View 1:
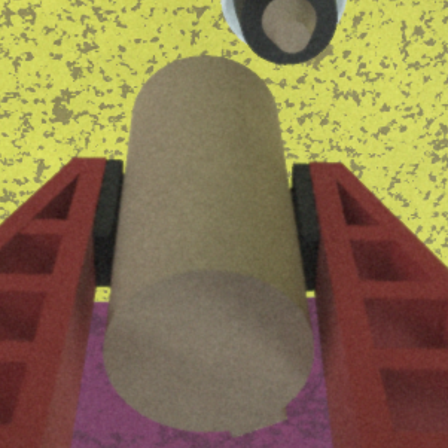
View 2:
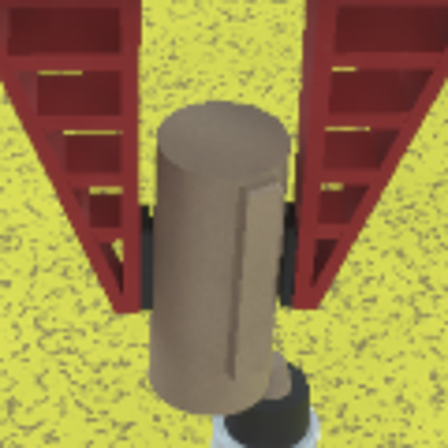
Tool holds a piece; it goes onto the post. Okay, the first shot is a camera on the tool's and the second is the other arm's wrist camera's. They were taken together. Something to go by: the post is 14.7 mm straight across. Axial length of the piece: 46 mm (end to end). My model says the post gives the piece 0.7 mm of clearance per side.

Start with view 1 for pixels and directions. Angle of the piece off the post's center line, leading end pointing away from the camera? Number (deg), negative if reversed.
0

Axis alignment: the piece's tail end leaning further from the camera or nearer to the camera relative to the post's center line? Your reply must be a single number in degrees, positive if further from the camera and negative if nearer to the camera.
0

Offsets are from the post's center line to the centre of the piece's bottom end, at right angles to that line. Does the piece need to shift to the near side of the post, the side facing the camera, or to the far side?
near

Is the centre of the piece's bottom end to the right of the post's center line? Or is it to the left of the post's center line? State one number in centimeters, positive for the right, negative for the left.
-1.3
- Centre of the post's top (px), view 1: x=292, y=37
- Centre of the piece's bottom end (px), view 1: x=205, y=122
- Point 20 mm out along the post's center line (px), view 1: x=307, y=107
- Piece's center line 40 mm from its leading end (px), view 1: x=208, y=313
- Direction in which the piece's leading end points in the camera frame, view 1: [-0.02, -0.52, 0.85]
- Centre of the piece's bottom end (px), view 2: x=208, y=375
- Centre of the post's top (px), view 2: x=272, y=359
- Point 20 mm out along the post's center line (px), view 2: x=280, y=266
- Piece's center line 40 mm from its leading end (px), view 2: x=221, y=172
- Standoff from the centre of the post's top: 0.5 cm
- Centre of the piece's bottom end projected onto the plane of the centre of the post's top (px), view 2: x=207, y=400
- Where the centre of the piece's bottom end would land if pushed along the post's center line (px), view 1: x=204, y=103

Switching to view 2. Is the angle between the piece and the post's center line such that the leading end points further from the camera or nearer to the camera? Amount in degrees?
Nearer, 1 degree
